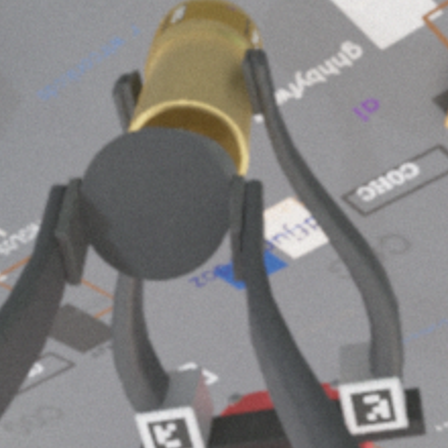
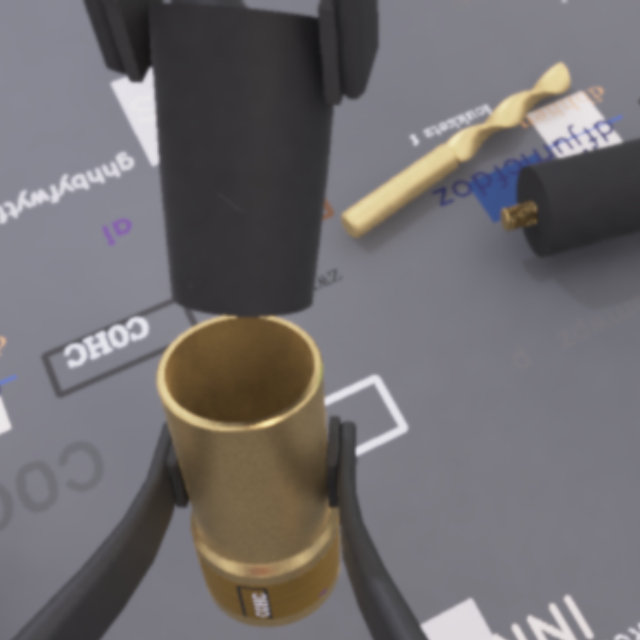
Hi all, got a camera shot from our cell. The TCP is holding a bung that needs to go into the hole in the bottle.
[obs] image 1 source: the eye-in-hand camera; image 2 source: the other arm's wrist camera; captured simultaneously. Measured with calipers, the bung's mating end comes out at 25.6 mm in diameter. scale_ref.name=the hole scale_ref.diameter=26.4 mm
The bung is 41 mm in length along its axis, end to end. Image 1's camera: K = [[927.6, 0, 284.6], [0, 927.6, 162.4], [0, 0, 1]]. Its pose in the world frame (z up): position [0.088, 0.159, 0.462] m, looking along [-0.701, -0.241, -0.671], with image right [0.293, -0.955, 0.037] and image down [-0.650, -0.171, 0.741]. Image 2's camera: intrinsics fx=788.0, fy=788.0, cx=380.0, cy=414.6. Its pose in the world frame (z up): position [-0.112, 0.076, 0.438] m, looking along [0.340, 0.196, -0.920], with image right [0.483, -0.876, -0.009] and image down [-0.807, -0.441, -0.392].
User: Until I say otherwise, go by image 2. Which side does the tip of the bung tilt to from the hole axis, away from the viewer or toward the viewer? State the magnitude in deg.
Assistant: 25° toward
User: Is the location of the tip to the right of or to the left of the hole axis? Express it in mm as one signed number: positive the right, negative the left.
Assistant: +2
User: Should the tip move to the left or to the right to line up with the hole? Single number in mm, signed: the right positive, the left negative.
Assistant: -2
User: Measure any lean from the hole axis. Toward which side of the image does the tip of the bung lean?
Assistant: Left
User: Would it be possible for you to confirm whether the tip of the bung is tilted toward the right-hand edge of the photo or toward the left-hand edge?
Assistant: It is tilted toward the left-hand edge.
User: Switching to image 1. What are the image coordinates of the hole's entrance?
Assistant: (186, 158)
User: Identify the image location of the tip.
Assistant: (187, 184)
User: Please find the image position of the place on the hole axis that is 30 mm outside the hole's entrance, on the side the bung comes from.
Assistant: (171, 228)
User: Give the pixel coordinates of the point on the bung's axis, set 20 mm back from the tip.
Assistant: (173, 193)
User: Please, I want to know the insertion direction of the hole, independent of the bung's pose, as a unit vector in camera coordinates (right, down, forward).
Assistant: [0.01, -0.49, 0.87]
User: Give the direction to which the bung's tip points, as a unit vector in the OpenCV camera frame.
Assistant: [0.03, -0.06, 1.00]
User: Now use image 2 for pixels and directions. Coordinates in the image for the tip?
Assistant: (243, 297)
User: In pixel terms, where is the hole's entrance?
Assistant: (240, 366)
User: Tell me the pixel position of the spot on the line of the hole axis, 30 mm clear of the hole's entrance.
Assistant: (216, 222)
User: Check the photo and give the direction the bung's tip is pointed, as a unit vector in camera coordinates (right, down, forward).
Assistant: [-0.08, 0.92, 0.38]
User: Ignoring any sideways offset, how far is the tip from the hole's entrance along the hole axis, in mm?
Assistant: 15 mm
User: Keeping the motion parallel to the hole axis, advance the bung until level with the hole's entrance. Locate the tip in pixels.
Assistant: (252, 362)
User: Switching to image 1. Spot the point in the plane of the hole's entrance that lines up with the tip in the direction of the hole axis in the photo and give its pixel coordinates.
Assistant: (193, 152)
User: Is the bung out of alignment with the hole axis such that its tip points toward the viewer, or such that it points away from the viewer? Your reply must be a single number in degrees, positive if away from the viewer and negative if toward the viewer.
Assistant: +25
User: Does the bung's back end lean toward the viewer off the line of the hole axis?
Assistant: Yes
